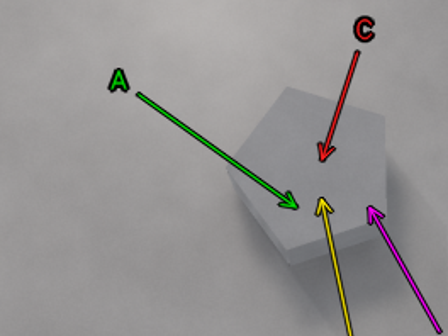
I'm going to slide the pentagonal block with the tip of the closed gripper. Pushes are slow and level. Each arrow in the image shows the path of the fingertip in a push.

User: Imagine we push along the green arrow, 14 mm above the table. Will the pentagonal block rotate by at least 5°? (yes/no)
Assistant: yes
